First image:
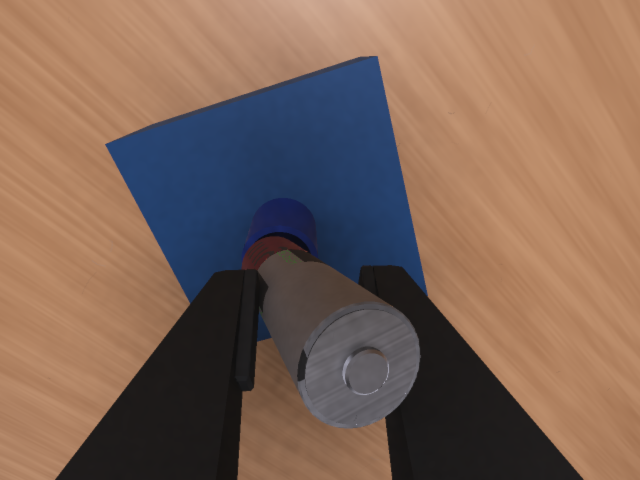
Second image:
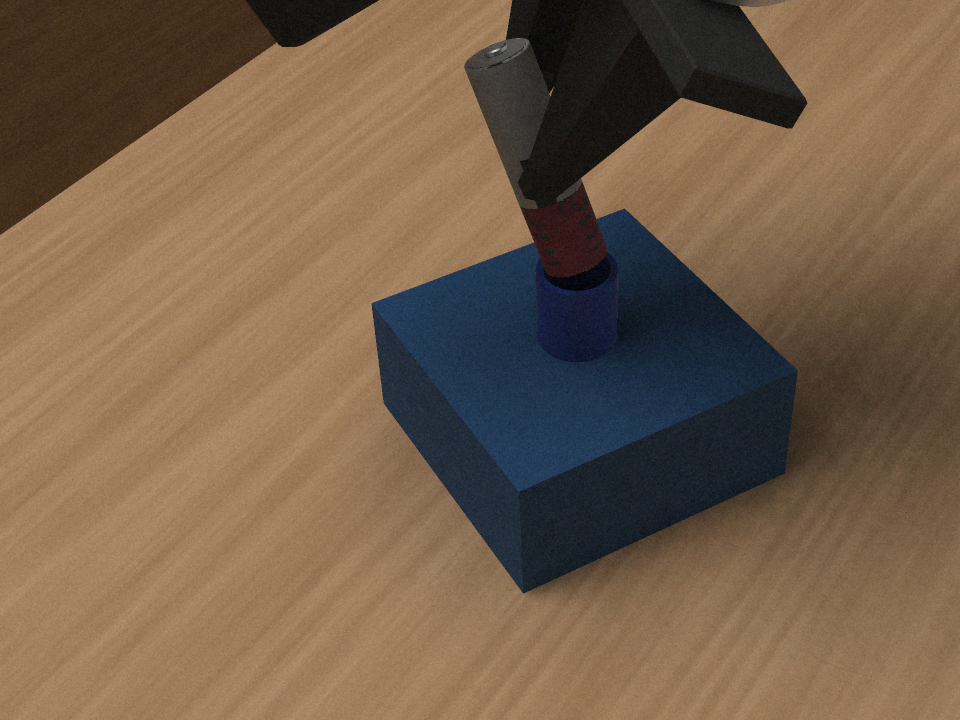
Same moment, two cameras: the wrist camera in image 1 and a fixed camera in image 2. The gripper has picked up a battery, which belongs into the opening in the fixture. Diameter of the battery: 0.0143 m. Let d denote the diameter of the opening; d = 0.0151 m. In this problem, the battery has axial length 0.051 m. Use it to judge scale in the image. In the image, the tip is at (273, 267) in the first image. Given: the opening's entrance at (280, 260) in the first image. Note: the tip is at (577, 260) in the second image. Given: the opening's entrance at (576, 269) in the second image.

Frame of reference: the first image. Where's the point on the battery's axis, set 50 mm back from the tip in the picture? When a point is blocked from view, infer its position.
(363, 367)
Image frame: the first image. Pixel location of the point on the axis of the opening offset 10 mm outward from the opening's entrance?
(277, 283)
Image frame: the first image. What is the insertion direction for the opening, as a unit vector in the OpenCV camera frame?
[-0.04, -0.42, 0.91]
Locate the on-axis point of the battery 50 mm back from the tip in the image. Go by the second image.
(496, 52)
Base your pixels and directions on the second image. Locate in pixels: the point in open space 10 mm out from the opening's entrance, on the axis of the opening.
(576, 232)
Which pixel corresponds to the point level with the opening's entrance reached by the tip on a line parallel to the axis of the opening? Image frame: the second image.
(577, 273)
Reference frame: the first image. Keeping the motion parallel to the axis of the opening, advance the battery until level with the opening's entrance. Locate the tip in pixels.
(274, 259)
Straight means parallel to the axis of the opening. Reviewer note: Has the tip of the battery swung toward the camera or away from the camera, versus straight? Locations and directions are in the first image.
The tip has swung 18° away from the camera.
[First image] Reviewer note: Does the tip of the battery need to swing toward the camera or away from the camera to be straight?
The tip needs to swing 18° toward the camera.
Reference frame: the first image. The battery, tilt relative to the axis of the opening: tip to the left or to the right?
left
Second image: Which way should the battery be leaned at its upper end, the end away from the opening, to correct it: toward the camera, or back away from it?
Toward the camera
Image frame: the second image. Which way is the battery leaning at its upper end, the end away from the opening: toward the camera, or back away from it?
Back away from it
